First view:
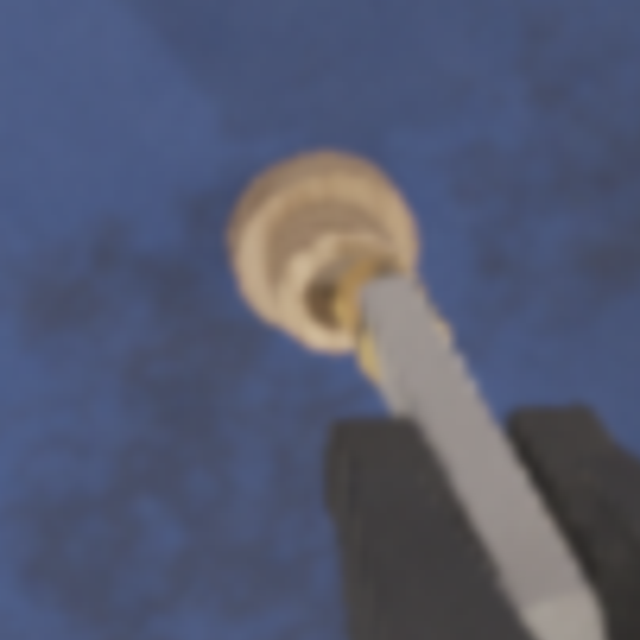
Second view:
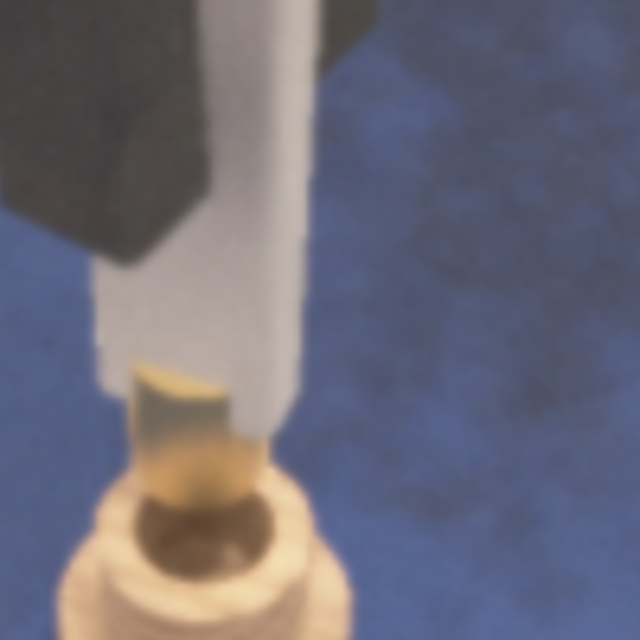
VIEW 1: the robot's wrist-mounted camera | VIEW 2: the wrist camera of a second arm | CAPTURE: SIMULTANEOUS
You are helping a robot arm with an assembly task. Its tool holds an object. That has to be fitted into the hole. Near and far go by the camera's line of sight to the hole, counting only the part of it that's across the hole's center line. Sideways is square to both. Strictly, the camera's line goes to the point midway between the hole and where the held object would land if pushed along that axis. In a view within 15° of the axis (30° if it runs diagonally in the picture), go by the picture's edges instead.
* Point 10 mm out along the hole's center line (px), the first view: [376, 357]
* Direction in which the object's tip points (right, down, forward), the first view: [-0.04, -0.46, 0.89]
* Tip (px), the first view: [376, 292]
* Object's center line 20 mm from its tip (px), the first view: [444, 426]
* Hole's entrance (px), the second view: [203, 527]
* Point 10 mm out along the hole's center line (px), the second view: [203, 396]
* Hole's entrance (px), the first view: [346, 294]
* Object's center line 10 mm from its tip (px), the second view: [198, 322]
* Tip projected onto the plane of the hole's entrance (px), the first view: [368, 277]
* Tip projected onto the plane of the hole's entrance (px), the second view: [199, 491]
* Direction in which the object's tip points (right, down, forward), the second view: [-0.01, 0.52, 0.85]
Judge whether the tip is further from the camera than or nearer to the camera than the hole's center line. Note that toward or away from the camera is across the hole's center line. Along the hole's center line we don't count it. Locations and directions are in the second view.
Further
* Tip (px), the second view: [199, 458]
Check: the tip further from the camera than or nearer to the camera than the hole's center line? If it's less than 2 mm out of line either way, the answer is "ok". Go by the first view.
ok
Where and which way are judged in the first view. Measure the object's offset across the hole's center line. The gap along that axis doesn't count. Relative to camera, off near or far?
Near
